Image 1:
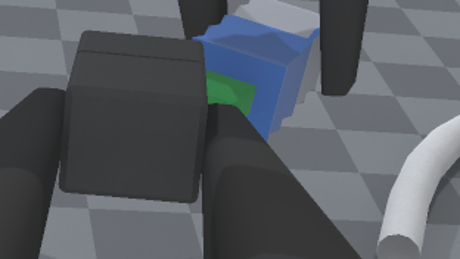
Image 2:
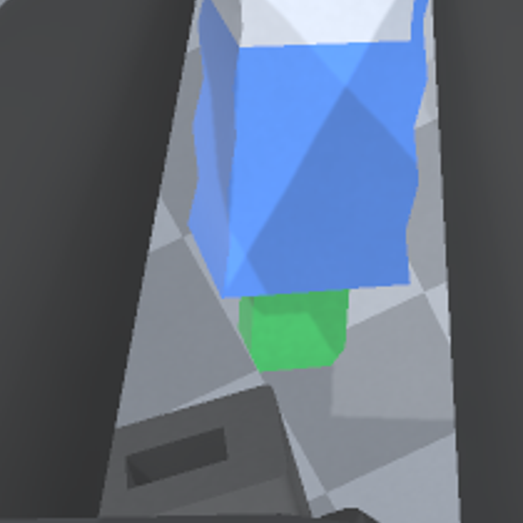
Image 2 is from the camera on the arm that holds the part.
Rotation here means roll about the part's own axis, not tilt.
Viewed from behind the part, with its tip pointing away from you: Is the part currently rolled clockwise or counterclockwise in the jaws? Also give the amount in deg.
16° counterclockwise
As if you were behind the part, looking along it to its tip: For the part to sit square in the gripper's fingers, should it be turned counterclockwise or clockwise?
clockwise
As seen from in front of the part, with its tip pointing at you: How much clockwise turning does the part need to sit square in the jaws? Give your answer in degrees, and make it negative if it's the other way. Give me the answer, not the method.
-16
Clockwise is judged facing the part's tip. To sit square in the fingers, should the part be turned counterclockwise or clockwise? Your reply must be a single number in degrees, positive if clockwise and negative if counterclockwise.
-16
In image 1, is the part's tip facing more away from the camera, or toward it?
toward
